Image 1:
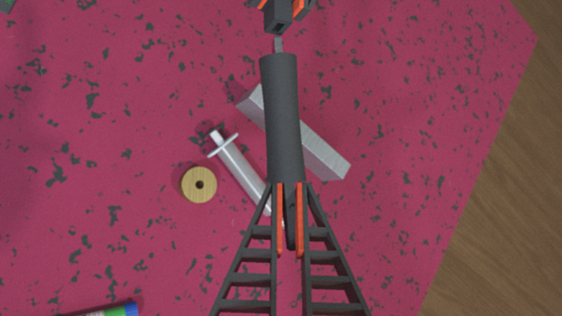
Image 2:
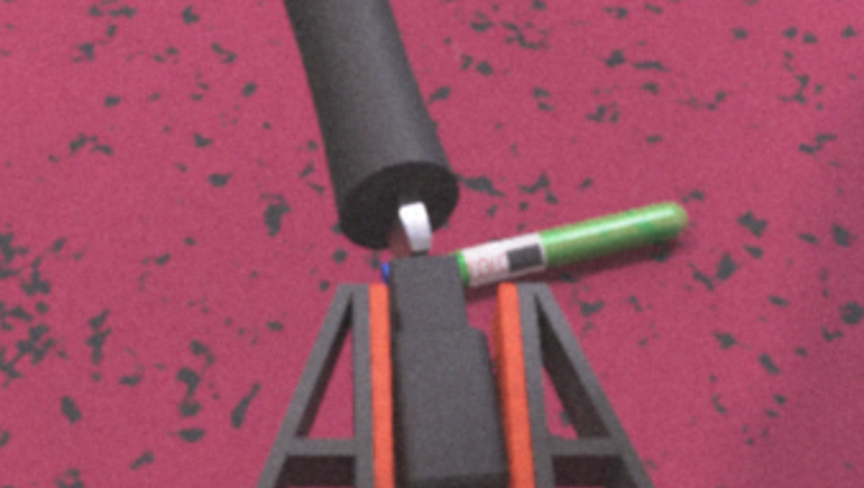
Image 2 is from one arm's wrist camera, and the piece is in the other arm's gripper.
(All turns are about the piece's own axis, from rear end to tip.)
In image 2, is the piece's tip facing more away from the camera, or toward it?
Toward

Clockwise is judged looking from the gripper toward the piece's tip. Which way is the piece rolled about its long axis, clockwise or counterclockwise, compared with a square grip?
Clockwise

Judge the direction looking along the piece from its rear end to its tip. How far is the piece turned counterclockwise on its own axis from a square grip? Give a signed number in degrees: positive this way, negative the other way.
-8

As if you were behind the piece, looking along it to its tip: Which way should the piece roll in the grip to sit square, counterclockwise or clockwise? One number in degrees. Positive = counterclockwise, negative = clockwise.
8

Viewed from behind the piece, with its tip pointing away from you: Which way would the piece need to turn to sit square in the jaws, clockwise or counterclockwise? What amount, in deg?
Counterclockwise, 8 deg
